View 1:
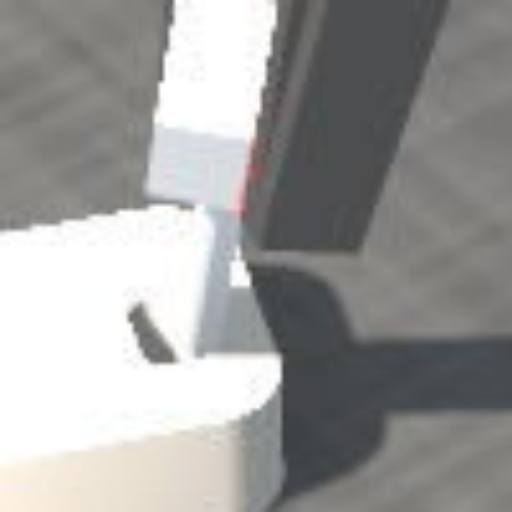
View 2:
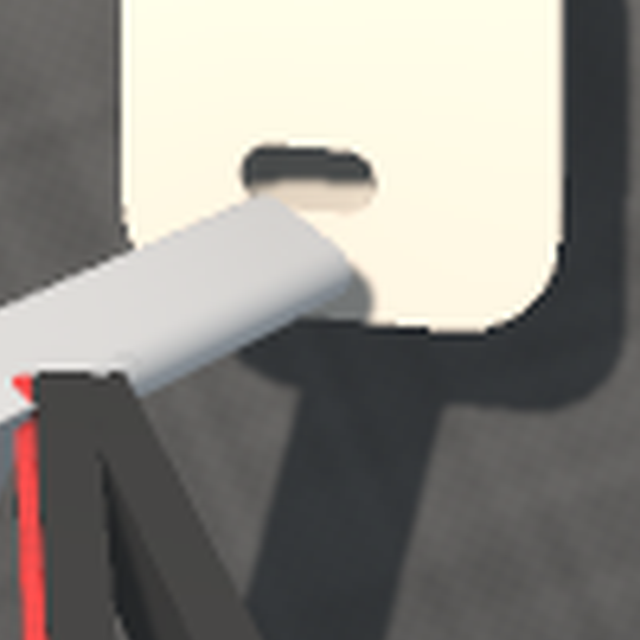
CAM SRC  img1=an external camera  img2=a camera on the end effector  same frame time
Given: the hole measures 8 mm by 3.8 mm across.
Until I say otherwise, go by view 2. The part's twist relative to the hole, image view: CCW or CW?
CW

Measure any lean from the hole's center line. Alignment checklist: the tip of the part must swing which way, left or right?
left

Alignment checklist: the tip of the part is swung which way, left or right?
right

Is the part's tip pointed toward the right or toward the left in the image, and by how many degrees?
Toward the right, 25°

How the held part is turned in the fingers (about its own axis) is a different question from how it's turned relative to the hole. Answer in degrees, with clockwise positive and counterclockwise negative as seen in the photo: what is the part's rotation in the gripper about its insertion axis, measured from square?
+26°

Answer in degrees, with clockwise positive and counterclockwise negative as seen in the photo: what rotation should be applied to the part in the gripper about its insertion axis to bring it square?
-26°

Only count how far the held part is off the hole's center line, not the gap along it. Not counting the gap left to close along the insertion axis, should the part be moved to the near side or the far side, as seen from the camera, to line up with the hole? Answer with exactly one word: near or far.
near
